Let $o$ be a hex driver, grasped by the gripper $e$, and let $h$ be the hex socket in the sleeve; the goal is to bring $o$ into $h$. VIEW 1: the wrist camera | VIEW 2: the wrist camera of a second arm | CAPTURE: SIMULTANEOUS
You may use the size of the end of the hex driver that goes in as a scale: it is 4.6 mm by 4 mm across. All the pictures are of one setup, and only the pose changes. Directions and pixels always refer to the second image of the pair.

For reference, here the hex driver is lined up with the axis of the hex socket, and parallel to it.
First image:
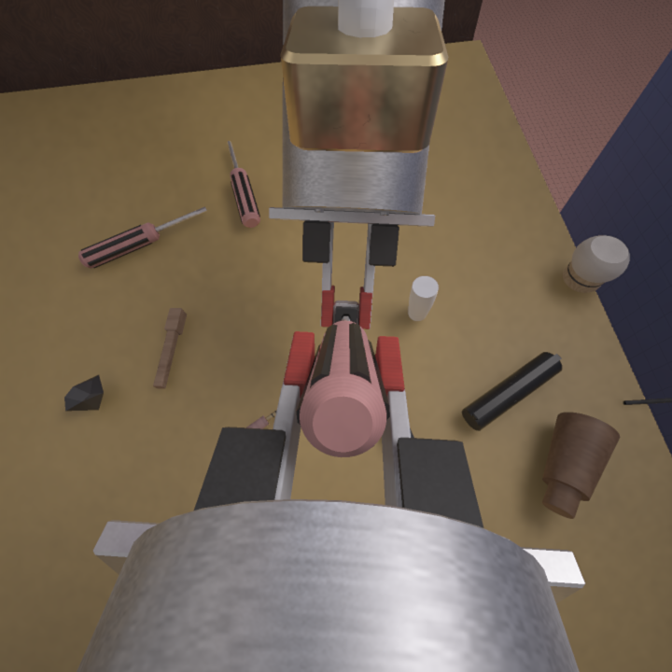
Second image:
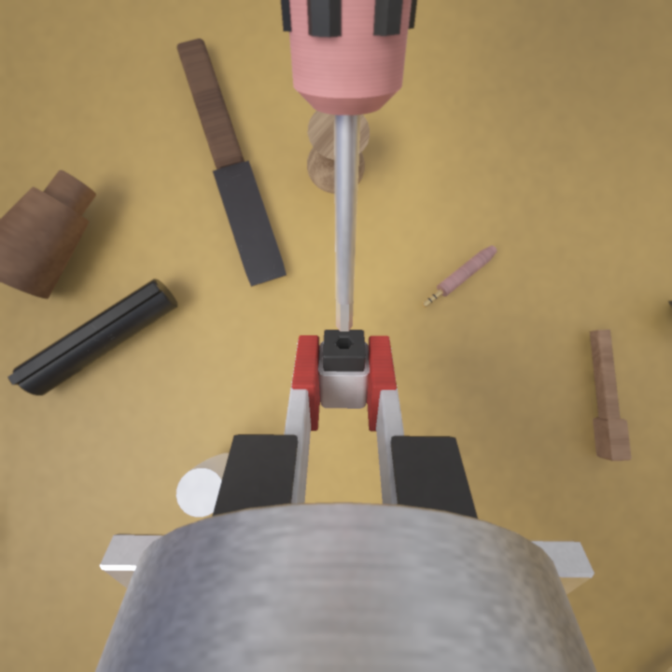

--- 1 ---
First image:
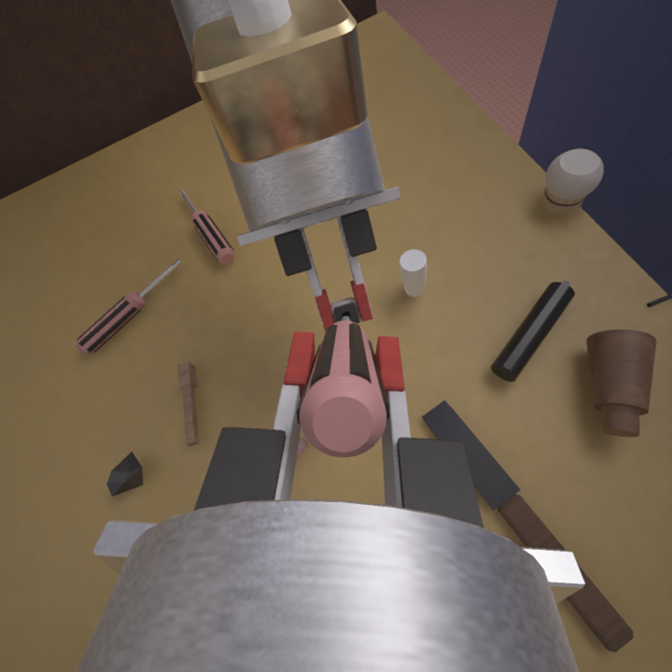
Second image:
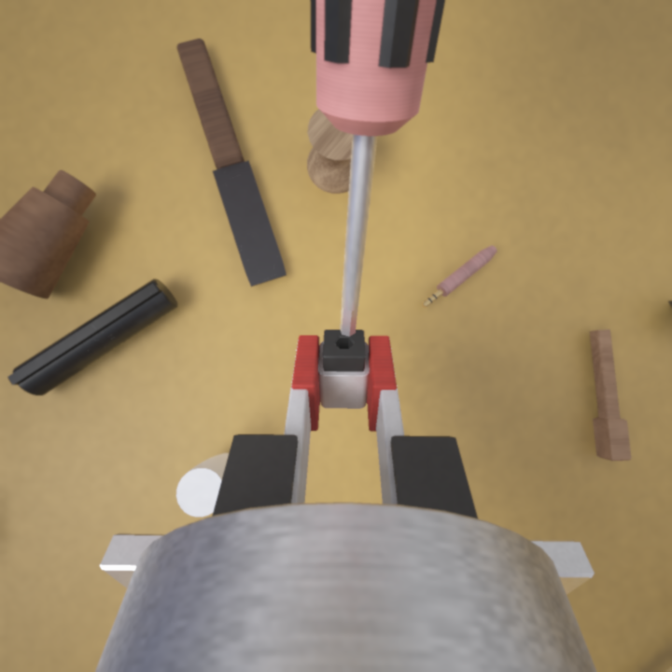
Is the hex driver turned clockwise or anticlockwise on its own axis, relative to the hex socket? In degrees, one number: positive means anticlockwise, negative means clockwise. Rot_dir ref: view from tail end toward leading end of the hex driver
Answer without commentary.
-19
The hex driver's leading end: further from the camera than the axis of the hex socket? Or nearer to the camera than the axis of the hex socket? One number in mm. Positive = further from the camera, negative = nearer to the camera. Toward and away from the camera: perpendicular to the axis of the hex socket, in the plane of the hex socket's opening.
+1.5
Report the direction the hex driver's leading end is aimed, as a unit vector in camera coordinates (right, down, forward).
[-0.04, 0.69, 0.72]
